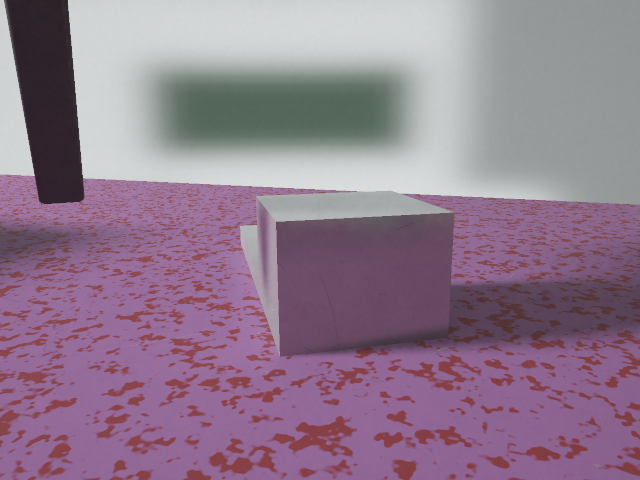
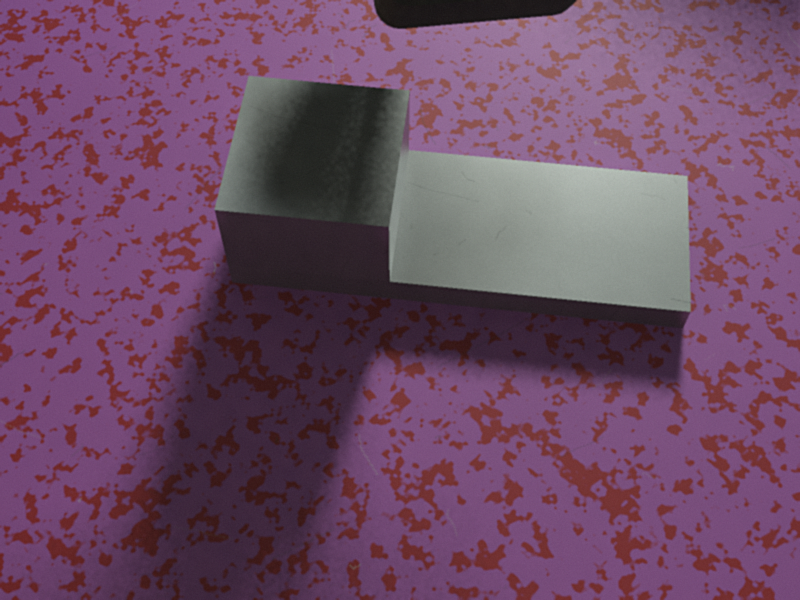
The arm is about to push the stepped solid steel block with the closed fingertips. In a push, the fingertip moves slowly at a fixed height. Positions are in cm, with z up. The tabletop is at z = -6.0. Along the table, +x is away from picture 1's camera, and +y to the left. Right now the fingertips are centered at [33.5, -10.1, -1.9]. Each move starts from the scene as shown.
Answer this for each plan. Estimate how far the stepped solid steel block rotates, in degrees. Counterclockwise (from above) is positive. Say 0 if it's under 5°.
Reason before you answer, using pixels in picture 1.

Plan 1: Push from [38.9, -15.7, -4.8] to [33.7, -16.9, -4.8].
Center of mass: [327, 257]
Path: [266, 246] to [286, 284]
Looking along the push, its line passes 1.9 cm right of the center of mass.
Pushing on the right turns it counterclockwise.
Answer: 24

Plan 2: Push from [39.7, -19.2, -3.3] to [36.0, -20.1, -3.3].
Center of mass: [327, 257]
Path: [347, 210] to [375, 226]
Looking along the push, its line passes 1.7 cm left of the center of mass.
Pushing on the left turns it clockwise.
Answer: -10
